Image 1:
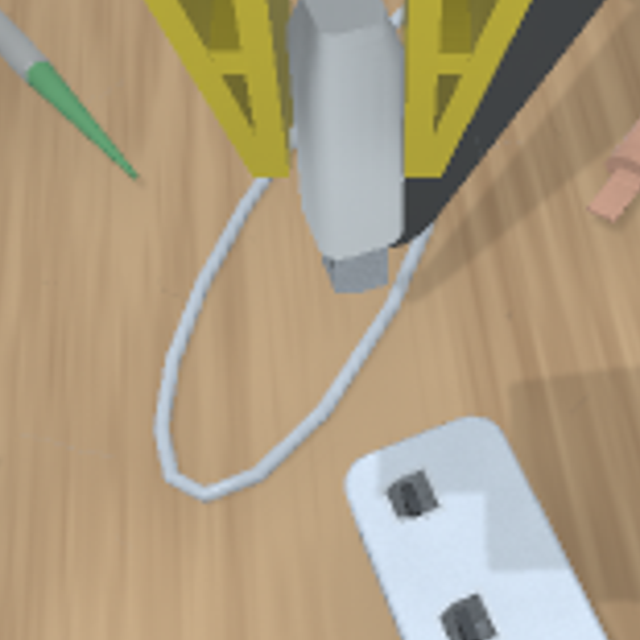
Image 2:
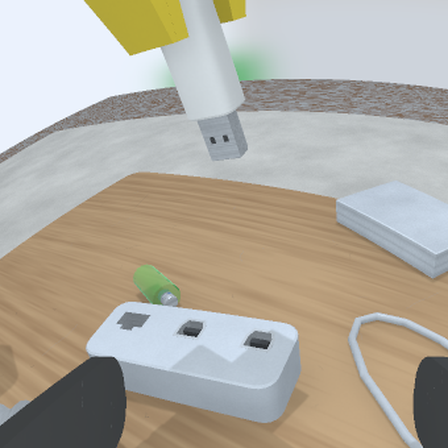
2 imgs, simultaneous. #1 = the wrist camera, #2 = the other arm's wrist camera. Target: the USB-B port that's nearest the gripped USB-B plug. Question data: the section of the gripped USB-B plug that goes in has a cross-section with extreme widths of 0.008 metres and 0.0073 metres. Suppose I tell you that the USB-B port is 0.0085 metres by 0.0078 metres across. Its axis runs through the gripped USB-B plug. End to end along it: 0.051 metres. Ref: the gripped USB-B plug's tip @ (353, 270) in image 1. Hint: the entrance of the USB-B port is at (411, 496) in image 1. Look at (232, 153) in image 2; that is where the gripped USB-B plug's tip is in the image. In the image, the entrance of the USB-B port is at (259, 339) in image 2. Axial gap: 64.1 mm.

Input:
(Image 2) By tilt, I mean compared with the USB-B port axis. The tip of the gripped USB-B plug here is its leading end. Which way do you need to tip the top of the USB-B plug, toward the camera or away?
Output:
away
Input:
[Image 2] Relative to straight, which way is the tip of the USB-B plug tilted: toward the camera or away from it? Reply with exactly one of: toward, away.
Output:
away
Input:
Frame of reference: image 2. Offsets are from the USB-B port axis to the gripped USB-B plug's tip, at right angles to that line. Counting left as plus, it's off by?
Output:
-1.3 mm
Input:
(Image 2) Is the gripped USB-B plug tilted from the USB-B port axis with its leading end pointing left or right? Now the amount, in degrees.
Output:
right, 8°
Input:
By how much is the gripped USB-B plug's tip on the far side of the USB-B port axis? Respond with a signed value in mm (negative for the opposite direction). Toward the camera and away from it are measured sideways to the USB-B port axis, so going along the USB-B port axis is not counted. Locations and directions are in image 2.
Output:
-0.7
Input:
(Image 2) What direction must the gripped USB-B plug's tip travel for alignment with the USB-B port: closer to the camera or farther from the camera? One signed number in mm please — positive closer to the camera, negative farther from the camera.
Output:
-0.7
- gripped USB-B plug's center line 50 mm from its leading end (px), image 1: (344, 7)
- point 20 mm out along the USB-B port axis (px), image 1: (397, 439)
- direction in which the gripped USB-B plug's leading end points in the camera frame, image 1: [-0.02, 0.52, 0.85]
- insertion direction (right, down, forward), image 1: [0.11, 0.58, 0.81]
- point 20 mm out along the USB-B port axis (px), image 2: (250, 291)
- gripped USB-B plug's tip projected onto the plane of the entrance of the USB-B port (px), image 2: (263, 340)
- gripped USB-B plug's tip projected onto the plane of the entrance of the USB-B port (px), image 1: (408, 489)
